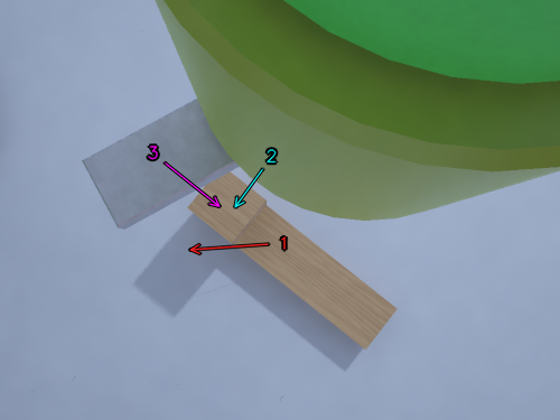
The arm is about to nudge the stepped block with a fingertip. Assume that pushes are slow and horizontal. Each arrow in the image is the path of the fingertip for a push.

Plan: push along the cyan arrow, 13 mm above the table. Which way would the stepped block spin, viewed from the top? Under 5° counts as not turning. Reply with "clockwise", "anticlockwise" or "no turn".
anticlockwise
